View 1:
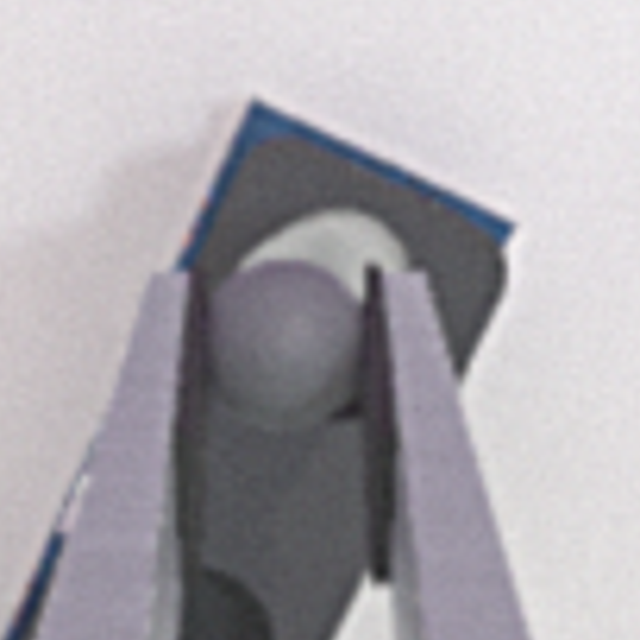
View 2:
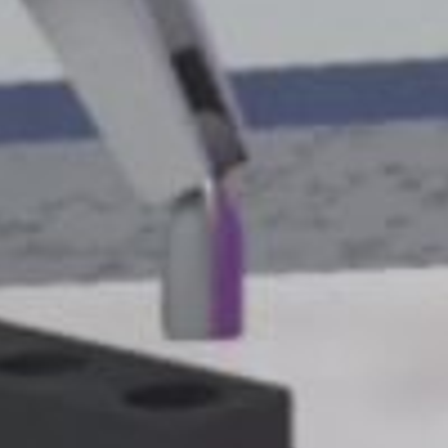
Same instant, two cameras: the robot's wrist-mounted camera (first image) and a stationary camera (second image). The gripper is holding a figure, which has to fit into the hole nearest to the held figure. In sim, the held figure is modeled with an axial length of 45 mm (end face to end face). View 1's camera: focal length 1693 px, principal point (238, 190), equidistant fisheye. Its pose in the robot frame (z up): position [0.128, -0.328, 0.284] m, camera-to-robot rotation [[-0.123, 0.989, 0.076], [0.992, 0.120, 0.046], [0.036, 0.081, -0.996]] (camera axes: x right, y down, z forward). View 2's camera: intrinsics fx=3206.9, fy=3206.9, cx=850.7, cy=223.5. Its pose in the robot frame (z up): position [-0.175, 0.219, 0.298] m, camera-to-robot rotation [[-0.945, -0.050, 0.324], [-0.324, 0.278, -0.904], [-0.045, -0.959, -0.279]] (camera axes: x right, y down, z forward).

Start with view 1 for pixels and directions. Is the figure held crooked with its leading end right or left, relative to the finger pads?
Right
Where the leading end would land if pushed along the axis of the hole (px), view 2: (206, 397)
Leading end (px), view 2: (203, 337)
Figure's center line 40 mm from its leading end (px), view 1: (280, 348)

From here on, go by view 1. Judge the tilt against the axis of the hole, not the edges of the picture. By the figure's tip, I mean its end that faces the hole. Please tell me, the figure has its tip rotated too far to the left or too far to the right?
Too far to the right.

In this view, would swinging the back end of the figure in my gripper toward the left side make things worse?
Yes
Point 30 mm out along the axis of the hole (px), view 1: (348, 377)
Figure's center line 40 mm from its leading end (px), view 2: (202, 135)
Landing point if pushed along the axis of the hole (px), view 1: (335, 274)
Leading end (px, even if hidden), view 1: (338, 286)
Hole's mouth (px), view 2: (173, 395)
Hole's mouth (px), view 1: (340, 335)
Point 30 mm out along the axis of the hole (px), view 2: (166, 249)
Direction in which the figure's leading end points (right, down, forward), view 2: [-0.01, 1.00, 0.07]

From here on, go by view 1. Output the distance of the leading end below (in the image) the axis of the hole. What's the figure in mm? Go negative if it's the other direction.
-7

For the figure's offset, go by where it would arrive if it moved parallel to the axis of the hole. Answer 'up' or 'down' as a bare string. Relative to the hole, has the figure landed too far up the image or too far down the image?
up
